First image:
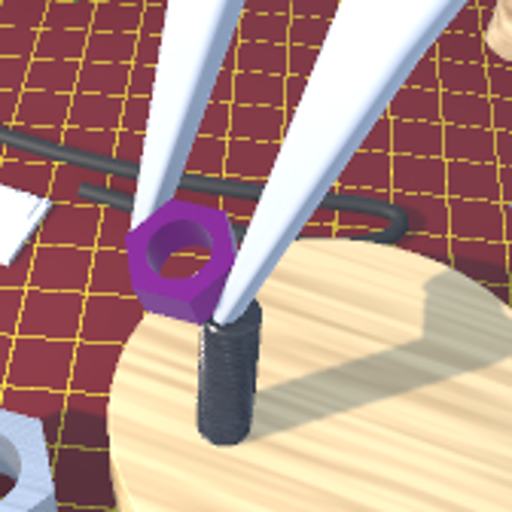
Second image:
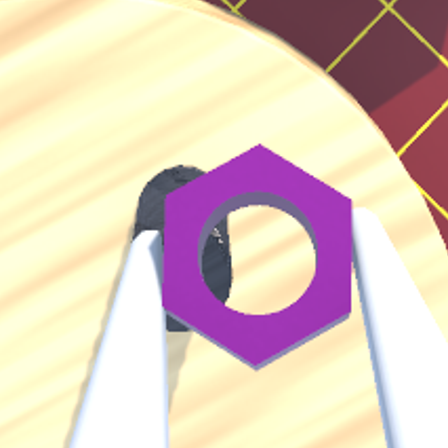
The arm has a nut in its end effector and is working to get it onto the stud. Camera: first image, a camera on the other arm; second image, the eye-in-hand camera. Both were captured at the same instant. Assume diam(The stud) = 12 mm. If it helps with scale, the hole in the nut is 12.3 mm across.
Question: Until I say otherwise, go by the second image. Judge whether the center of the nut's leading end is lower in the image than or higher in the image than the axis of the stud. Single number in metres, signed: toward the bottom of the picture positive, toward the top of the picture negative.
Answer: -0.0030
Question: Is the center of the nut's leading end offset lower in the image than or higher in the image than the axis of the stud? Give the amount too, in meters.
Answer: 0.0030 m higher
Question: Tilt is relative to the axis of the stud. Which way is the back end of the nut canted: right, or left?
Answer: It's canted left.
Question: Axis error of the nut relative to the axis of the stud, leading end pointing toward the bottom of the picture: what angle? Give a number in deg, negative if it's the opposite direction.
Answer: +19
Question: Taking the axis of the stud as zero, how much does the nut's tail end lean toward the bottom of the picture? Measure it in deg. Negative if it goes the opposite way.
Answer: -19
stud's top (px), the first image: (231, 311)
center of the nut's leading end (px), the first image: (191, 274)
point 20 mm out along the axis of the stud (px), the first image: (236, 238)
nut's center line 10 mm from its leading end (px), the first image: (179, 249)
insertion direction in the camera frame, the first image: [-0.01, 0.55, 0.83]
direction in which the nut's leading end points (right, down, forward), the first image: [0.23, 0.32, 0.92]
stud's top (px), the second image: (178, 280)
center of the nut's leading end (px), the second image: (258, 263)
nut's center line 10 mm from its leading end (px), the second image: (257, 252)
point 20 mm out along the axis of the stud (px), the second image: (176, 330)
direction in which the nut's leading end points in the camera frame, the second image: [0.03, 0.33, 0.94]
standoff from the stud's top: 0.0048 m
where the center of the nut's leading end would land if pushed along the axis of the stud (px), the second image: (257, 253)
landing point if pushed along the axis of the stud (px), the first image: (191, 291)
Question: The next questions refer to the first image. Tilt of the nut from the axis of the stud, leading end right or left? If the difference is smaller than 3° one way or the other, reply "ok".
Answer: right
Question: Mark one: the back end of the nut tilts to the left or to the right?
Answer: left
